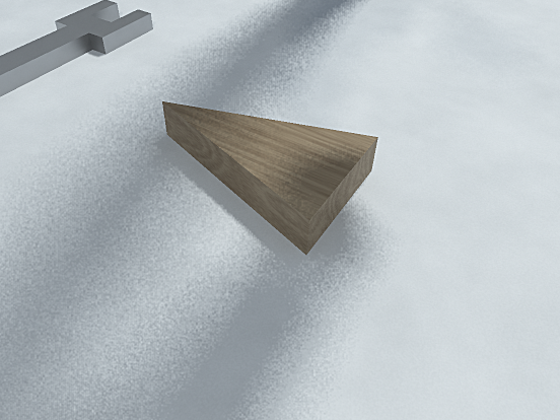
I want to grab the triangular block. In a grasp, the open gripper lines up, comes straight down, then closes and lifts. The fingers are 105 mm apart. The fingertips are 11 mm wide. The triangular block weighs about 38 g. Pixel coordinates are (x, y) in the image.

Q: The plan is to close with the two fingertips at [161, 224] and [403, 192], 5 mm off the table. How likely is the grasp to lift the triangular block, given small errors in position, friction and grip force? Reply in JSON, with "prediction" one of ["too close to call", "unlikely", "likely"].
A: {"prediction": "too close to call"}
